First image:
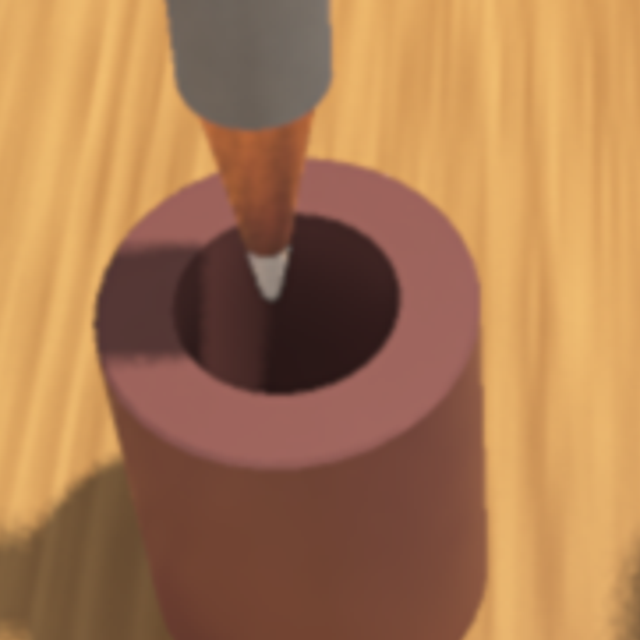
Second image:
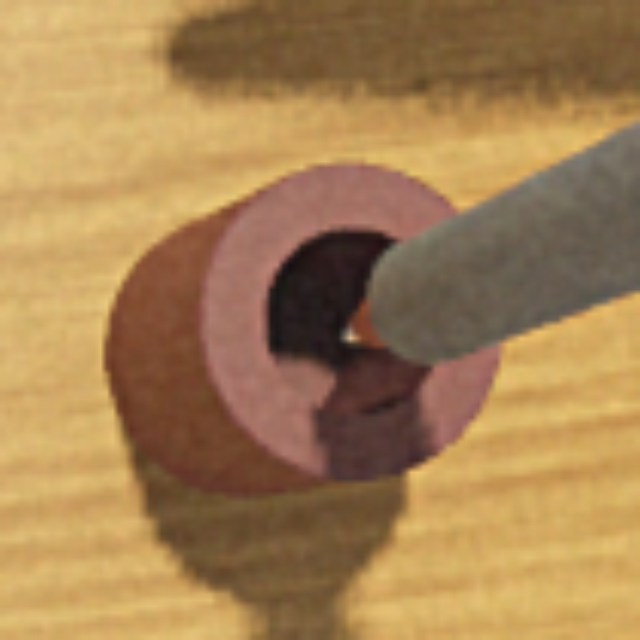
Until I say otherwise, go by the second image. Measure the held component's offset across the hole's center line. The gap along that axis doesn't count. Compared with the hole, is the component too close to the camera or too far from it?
Too close
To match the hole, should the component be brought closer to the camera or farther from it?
Farther
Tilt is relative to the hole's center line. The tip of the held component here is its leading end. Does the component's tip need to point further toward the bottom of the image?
No
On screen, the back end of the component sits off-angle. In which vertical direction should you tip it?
Down
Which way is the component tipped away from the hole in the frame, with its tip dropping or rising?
dropping
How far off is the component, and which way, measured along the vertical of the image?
1 mm toward the bottom
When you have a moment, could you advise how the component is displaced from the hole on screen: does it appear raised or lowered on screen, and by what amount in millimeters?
Lowered, 1 mm
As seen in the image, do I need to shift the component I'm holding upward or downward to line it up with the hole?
upward
